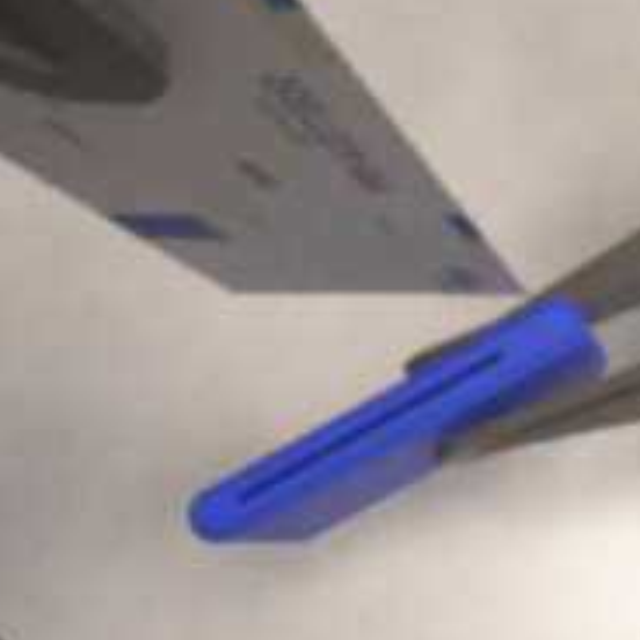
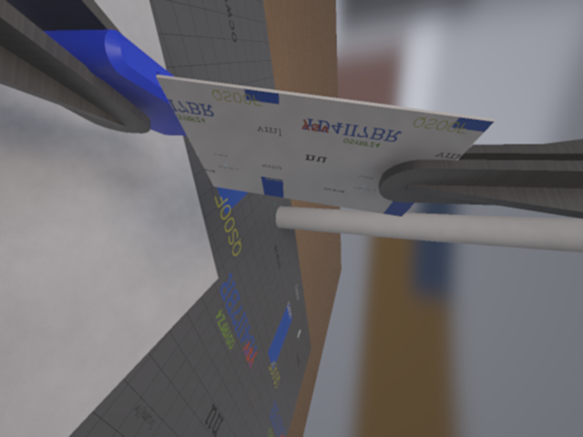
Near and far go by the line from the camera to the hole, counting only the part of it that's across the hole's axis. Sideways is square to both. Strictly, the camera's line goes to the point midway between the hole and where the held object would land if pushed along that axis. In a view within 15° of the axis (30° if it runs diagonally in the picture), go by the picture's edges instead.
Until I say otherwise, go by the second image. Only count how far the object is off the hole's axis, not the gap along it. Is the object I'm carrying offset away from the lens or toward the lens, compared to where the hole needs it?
It's offset toward the lens.

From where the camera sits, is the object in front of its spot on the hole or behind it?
in front

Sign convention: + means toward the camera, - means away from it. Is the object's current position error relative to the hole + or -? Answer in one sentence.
The error is +.

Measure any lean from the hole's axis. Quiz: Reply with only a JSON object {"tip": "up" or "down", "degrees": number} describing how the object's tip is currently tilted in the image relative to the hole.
{"tip": "up", "degrees": 6.3}

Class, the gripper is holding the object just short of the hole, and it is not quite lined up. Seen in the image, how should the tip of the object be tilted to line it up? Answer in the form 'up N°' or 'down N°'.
down 6.3°

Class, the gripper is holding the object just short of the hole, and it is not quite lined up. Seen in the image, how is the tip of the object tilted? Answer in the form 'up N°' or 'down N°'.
up 6.3°

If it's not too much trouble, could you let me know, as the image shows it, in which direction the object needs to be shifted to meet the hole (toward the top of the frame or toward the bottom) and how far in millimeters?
Toward the top of the frame, 14.3 mm

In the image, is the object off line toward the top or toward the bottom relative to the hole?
Toward the bottom

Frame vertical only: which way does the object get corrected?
Toward the top

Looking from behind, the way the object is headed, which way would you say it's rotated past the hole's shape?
Clockwise.

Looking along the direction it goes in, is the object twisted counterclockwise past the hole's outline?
No.

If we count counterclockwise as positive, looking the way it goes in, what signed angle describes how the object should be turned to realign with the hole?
30.9°
